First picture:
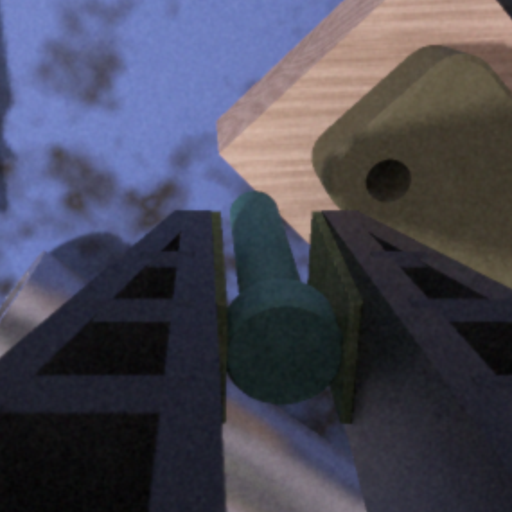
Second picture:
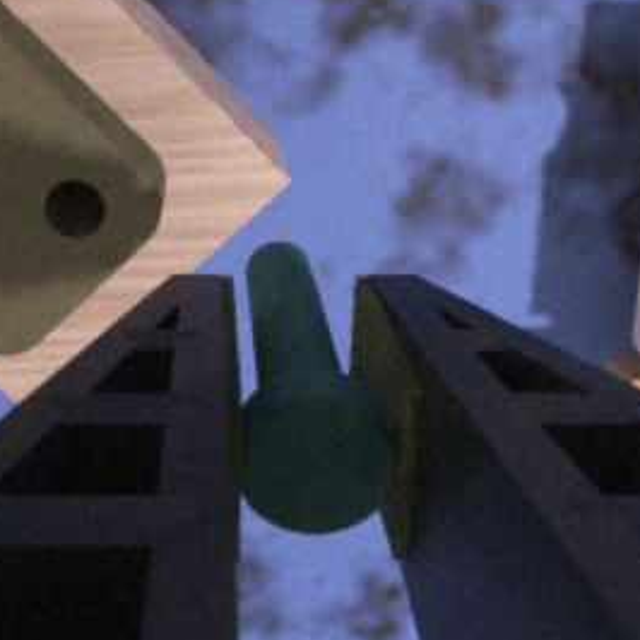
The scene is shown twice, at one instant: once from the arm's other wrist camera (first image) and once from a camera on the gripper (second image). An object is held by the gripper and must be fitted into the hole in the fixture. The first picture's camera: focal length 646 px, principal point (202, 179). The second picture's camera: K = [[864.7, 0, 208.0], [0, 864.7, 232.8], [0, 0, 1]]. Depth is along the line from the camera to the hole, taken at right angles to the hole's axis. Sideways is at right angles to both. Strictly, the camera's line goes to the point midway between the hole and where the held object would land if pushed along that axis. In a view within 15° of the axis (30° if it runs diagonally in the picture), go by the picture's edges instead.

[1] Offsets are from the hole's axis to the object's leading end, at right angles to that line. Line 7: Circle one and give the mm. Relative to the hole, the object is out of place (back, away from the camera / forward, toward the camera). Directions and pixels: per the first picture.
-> Forward, toward the camera, 13.9 mm
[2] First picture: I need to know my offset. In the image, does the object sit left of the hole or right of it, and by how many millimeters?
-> Left of it, 21.9 mm
